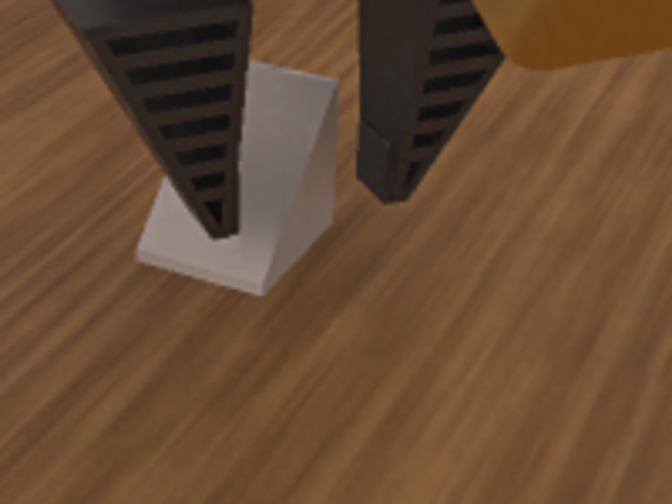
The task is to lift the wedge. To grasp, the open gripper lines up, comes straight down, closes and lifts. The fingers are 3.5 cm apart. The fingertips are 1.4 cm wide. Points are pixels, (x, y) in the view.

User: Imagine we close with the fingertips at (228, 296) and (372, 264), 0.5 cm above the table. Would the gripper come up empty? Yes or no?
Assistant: Yes
